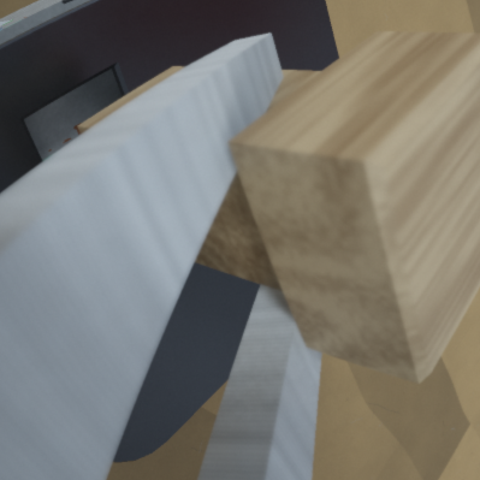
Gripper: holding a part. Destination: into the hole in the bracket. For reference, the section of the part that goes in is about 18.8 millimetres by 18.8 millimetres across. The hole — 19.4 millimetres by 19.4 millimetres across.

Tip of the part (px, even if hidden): (145, 150)
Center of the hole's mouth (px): (92, 142)
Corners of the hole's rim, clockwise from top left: (24, 119), (116, 67), (153, 161), (72, 218)
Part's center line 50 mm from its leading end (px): (452, 203)
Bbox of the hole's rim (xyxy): [24, 67, 153, 218]
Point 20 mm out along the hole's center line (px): (149, 158)
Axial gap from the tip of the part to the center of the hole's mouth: 18 mm
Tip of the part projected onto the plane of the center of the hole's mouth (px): (93, 136)
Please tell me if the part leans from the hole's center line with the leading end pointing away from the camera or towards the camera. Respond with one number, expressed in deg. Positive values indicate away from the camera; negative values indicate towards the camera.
-5
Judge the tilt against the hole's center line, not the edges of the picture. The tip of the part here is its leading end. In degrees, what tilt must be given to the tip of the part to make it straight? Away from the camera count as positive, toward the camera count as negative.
+5°
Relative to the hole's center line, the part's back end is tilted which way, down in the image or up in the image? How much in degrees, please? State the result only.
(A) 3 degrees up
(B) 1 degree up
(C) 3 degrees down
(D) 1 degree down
A
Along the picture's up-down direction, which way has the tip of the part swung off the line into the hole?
Downward
